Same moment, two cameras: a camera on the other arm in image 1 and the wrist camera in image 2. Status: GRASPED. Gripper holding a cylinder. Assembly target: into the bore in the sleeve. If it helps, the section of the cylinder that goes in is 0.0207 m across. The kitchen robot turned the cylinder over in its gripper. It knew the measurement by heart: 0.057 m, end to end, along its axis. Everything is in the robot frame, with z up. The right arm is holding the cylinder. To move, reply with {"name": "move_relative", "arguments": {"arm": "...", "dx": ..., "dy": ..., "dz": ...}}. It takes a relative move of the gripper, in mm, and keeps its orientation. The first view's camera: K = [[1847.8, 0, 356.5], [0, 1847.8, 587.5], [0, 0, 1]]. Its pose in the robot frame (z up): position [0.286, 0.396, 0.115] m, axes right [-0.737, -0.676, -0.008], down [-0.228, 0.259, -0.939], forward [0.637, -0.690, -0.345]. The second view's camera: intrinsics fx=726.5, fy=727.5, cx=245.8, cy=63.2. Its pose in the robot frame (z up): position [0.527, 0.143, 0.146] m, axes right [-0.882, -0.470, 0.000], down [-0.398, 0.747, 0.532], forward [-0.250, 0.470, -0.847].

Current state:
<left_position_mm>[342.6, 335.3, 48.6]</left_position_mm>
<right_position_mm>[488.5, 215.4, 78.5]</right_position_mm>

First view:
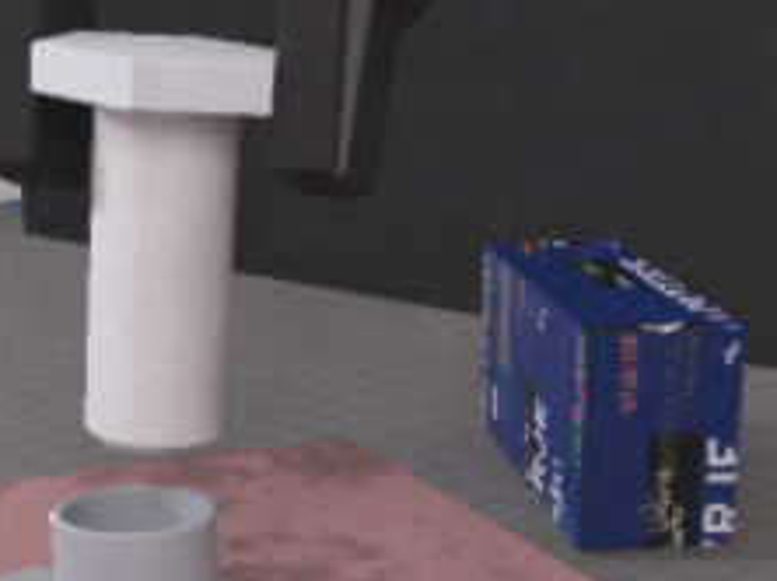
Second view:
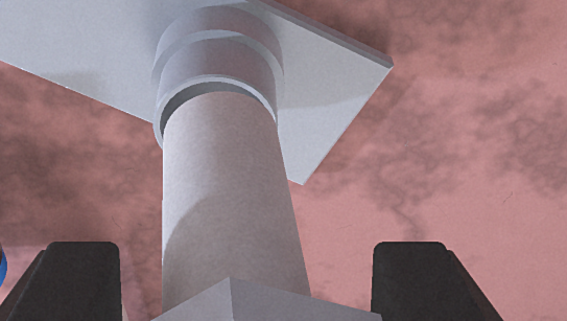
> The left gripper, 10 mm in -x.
{"name": "move_relative", "arguments": {"arm": "left", "dx": -10.0, "dy": 0.0, "dz": 0.0}}

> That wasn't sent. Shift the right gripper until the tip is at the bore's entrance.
{"name": "move_relative", "arguments": {"arm": "right", "dx": -1.8, "dy": 6.1, "dz": -9.4}}
